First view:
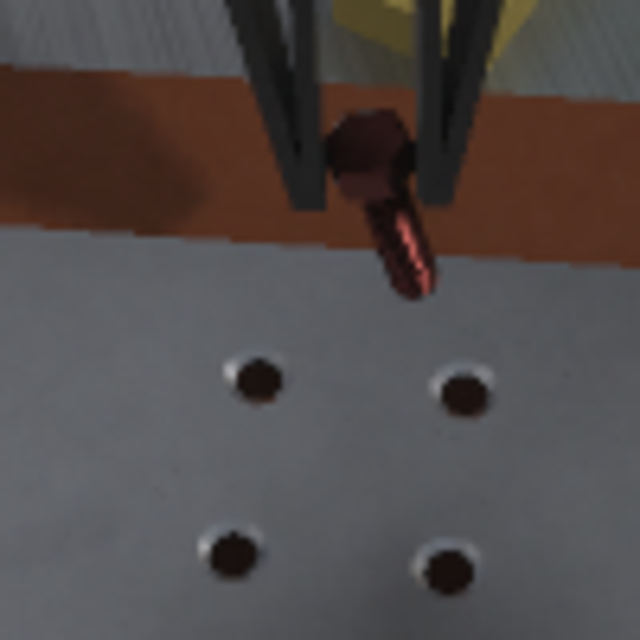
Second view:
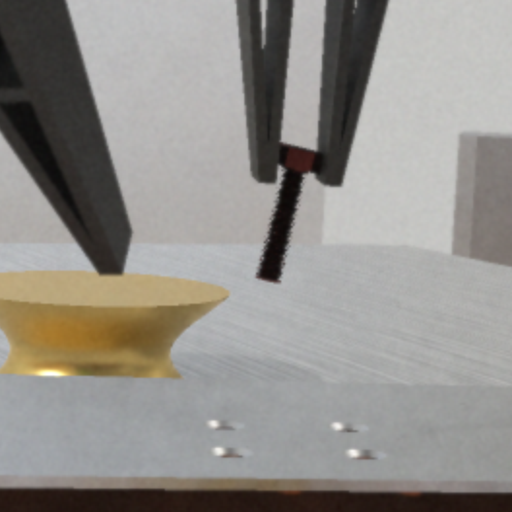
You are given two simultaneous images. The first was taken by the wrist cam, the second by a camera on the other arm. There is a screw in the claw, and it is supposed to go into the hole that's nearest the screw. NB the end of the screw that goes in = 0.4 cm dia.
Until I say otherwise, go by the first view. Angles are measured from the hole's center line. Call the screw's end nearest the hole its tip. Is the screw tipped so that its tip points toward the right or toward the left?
Its tip points toward the right.
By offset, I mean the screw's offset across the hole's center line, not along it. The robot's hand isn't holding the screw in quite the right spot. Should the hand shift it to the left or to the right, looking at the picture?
It should shift it to the right.
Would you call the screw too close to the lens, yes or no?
Yes
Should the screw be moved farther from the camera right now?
Yes
